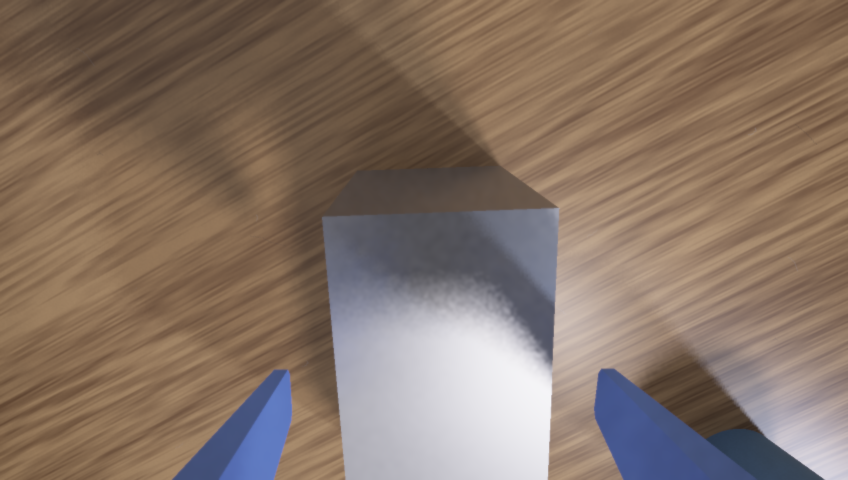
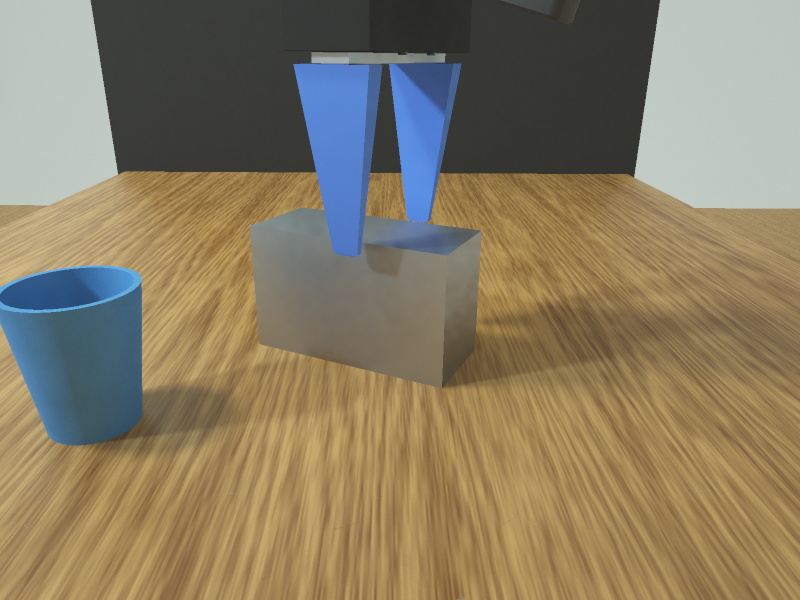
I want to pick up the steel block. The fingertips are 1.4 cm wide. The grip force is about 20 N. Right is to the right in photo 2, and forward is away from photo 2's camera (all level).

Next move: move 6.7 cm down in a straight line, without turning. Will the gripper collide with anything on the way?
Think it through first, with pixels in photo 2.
Path of the gripper's tip: (386, 236) to (386, 335)
Height above the table: 7.9 cm to 1.1 cm
Nothing is in the way.
Answer: No.
